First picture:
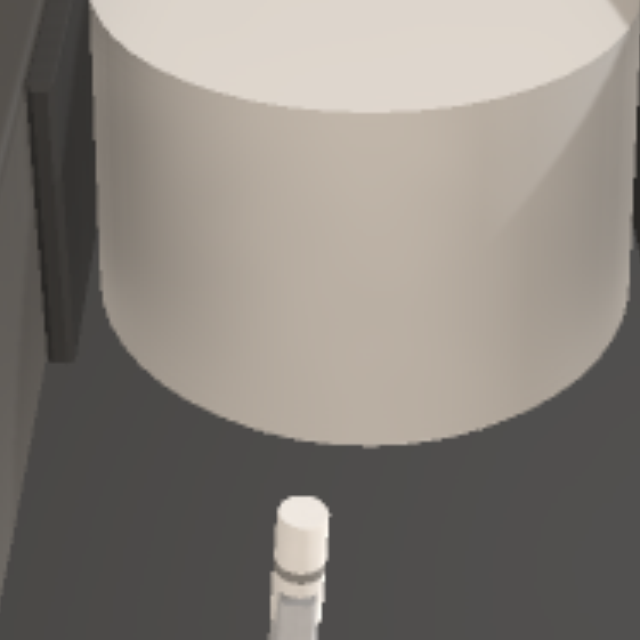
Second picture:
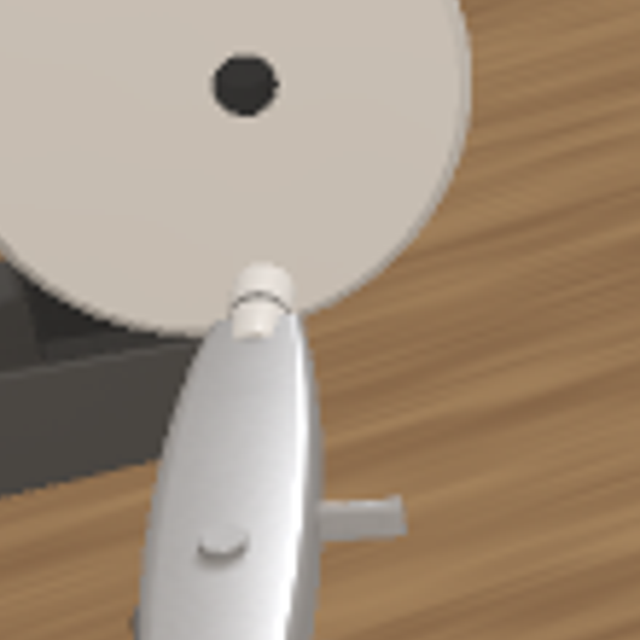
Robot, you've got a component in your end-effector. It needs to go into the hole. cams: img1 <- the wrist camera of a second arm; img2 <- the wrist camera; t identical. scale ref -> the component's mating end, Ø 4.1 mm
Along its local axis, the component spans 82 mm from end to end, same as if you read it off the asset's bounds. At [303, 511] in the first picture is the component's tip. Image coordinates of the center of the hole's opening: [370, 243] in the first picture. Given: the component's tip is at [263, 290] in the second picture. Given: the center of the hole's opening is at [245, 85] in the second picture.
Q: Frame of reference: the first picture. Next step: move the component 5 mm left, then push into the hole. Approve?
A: No. That move goes the wrong way. Tilt the component's rear end 4.2° right and 5.8° to the far side, pivoting on its tip. Move the component 5 mm right. Then guide it straight in.

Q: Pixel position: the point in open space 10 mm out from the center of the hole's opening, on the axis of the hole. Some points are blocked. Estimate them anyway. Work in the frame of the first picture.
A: [370, 357]

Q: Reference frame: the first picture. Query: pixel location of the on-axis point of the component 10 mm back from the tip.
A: [294, 626]

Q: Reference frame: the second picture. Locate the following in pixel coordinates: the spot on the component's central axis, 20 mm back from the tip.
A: [244, 458]

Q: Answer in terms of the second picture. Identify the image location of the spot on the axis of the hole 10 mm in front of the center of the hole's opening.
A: [249, 136]

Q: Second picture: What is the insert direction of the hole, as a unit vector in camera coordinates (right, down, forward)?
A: [0.01, -0.41, 0.91]

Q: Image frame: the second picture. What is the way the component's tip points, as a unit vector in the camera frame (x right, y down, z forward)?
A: [0.10, -0.49, 0.87]

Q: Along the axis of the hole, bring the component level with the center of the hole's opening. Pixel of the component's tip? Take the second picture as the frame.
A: [252, 153]

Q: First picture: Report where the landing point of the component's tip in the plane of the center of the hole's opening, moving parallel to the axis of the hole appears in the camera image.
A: [301, 244]

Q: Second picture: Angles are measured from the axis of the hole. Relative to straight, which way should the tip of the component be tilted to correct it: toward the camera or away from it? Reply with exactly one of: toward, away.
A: away

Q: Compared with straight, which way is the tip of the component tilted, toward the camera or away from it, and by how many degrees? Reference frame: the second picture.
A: Toward the camera, 4.5°
